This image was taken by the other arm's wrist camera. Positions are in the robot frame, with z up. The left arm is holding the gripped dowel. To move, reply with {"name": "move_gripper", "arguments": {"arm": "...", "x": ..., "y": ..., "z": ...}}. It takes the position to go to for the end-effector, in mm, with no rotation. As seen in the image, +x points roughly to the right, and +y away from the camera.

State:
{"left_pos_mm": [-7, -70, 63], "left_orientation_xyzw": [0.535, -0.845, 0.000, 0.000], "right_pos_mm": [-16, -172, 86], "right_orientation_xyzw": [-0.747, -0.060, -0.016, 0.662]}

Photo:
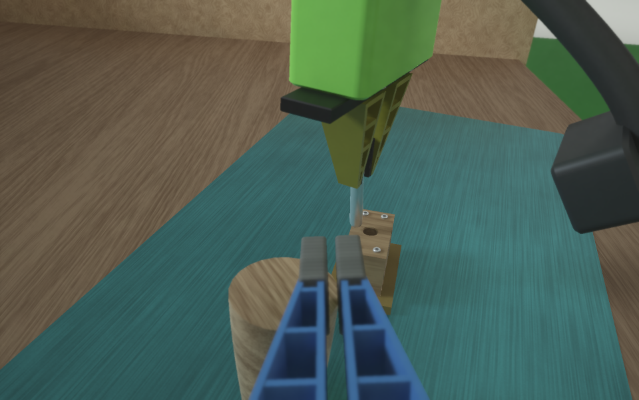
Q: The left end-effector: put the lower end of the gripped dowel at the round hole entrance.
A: {"name": "move_gripper", "arguments": {"arm": "left", "x": 1, "y": -70, "z": 61}}

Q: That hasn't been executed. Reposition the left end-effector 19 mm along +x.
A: {"name": "move_gripper", "arguments": {"arm": "left", "x": 12, "y": -70, "z": 63}}

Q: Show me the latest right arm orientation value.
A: [-0.747, -0.060, -0.016, 0.662]
